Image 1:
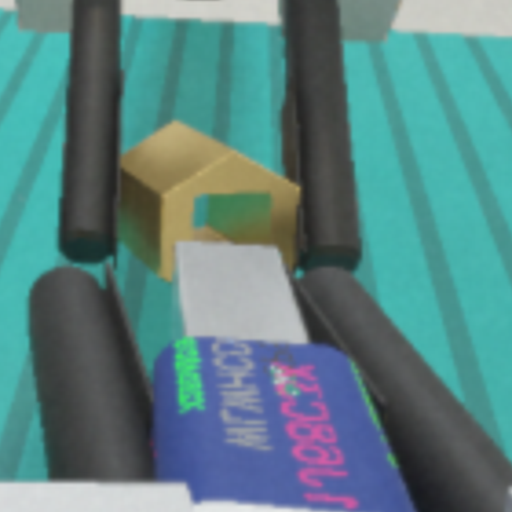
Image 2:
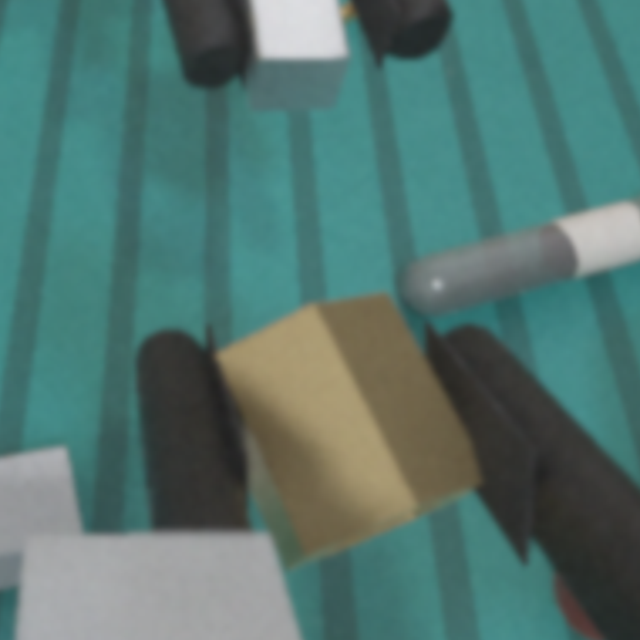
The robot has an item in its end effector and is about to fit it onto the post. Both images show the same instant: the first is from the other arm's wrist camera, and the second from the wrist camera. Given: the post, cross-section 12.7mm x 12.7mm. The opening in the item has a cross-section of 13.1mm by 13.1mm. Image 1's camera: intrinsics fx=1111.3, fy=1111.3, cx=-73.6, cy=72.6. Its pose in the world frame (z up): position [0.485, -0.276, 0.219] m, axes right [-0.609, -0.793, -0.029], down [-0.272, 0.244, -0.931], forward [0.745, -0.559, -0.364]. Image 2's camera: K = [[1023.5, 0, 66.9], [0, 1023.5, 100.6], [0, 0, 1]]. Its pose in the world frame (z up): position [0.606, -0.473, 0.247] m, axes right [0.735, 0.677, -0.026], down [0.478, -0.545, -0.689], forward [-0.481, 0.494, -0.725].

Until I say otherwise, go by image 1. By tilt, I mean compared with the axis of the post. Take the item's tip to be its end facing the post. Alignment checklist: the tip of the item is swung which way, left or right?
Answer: right
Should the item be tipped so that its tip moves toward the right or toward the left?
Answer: Its tip should move toward the left.
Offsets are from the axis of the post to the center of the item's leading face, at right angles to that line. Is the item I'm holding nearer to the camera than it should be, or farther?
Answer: It's farther than it should be.
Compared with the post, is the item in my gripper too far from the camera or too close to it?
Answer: It's too far from the camera.
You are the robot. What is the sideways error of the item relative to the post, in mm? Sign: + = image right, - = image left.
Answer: +3 mm
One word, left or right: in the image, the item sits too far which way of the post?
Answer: right
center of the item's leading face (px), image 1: (231, 233)
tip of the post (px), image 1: (223, 290)
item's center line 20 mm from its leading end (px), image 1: (181, 199)
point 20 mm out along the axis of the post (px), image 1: (211, 231)
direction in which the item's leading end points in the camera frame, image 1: [0.17, 0.15, -0.97]
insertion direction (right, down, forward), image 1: [-0.17, 0.23, -0.96]
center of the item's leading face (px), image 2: (292, 338)
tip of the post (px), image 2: (297, 84)
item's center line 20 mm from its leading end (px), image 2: (369, 494)
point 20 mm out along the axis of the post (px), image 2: (318, 206)
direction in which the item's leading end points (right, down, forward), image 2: [-0.34, -0.80, 0.49]
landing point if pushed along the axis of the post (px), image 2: (260, 110)
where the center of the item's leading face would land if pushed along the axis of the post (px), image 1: (256, 338)
